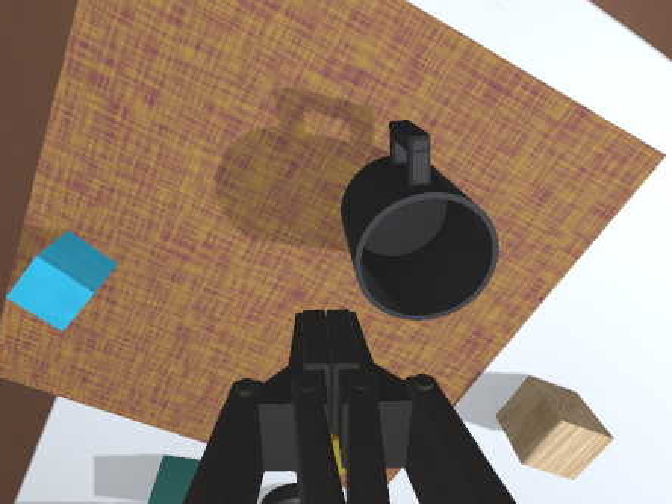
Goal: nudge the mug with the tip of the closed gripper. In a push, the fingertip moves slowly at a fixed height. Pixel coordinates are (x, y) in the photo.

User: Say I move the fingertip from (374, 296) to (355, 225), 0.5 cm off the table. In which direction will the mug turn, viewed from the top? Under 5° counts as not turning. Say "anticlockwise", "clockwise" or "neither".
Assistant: clockwise
